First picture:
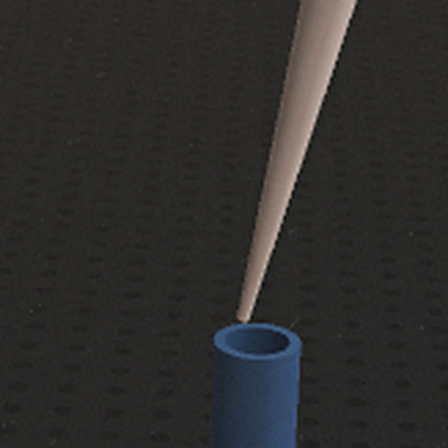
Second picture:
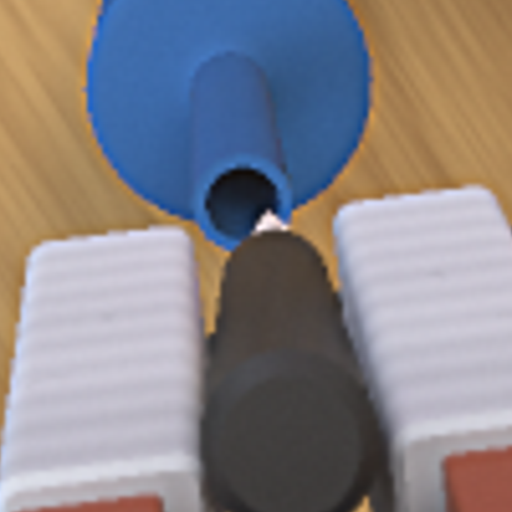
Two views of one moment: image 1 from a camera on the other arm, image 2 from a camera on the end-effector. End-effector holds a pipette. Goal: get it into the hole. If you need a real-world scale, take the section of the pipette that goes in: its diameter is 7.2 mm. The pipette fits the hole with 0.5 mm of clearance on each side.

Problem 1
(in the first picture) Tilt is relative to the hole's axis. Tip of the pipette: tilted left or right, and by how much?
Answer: Left by 11°
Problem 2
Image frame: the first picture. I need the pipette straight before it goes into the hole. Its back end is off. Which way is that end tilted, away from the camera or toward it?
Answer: Toward the camera.
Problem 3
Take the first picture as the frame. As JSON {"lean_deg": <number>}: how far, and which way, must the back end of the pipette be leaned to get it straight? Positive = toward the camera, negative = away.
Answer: {"lean_deg": -4}
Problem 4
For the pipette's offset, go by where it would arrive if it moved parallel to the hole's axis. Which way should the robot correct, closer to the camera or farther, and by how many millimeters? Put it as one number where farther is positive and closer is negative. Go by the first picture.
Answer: +2.0 mm
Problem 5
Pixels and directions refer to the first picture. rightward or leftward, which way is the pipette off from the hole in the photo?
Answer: leftward
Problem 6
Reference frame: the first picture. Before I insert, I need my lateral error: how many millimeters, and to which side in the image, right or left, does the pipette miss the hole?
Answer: 1.9 mm, left
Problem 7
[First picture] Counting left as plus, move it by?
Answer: -1.9 mm
